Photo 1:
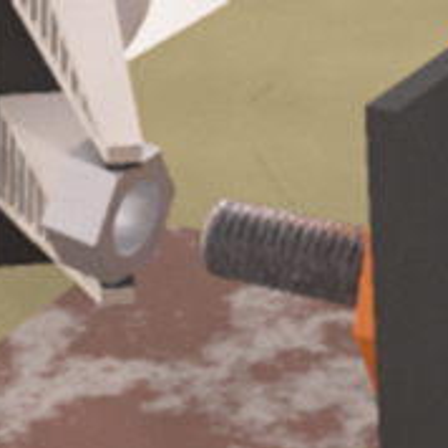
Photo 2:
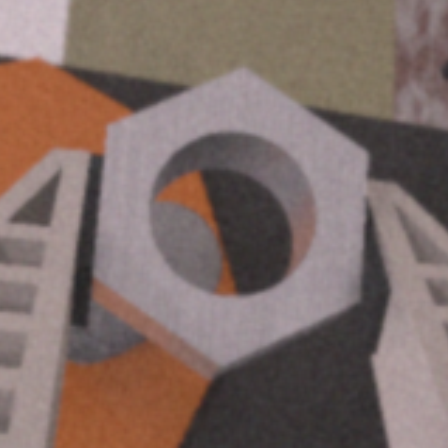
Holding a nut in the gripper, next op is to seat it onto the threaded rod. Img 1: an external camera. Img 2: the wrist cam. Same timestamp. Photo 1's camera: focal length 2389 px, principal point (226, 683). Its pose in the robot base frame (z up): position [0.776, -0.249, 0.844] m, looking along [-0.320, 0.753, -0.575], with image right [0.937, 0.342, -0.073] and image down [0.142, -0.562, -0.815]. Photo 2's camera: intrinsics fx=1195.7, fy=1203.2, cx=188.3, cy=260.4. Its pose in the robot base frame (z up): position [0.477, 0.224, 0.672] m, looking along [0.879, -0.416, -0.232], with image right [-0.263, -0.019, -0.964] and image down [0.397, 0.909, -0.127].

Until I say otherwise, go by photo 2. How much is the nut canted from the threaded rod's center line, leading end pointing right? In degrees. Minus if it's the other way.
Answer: 10
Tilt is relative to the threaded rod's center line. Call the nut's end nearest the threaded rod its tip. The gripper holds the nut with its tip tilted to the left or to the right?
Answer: The tip is tilted to the right.
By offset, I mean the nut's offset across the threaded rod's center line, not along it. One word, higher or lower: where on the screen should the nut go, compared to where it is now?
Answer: higher
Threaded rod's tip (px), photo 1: (221, 237)
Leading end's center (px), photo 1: (136, 217)
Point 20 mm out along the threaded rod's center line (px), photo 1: (140, 220)
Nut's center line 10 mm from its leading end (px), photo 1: (97, 201)
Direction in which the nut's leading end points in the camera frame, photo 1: [0.83, 0.41, -0.38]
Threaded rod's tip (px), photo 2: (164, 260)
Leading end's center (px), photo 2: (218, 242)
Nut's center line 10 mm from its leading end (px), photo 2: (228, 221)
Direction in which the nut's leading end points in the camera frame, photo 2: [-0.08, 0.19, 0.98]
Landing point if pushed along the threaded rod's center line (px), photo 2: (169, 275)
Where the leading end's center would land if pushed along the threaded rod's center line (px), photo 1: (226, 237)
